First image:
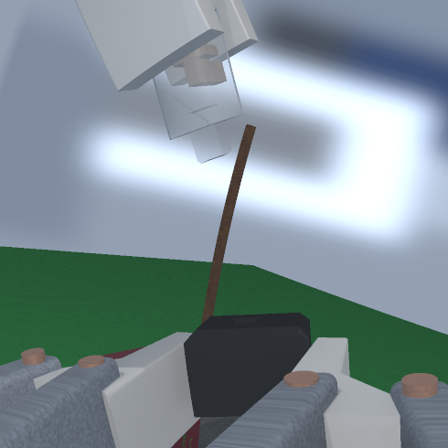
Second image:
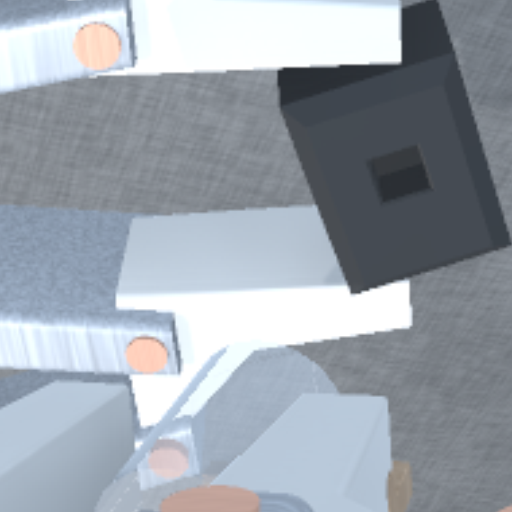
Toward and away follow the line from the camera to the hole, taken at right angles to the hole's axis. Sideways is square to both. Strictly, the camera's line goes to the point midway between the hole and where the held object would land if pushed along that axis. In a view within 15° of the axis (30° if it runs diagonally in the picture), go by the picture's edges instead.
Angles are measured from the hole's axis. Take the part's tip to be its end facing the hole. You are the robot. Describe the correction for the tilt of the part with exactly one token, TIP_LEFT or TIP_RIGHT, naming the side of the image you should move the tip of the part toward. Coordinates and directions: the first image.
TIP_LEFT
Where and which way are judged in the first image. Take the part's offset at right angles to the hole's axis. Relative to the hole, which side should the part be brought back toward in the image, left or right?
Right
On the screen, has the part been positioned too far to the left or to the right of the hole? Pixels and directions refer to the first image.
It has been positioned too far to the left.
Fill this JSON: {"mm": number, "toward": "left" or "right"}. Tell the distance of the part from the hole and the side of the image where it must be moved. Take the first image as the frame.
{"mm": 4, "toward": "right"}
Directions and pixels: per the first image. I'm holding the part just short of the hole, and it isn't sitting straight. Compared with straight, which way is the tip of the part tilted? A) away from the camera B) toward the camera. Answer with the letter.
A
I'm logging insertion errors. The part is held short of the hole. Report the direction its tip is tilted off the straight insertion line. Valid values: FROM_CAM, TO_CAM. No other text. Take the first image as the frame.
FROM_CAM
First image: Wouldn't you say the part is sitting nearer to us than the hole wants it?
Yes
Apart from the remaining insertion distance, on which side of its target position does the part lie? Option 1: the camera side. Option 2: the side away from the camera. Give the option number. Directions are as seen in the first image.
1
